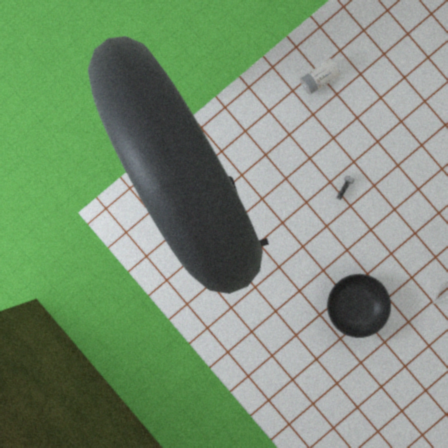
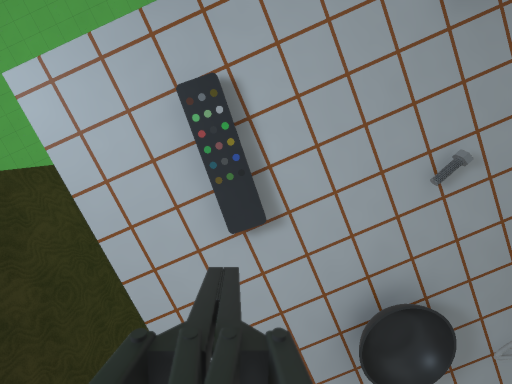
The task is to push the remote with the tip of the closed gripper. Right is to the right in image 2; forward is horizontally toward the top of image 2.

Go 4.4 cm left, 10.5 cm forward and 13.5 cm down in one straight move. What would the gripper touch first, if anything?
Nothing
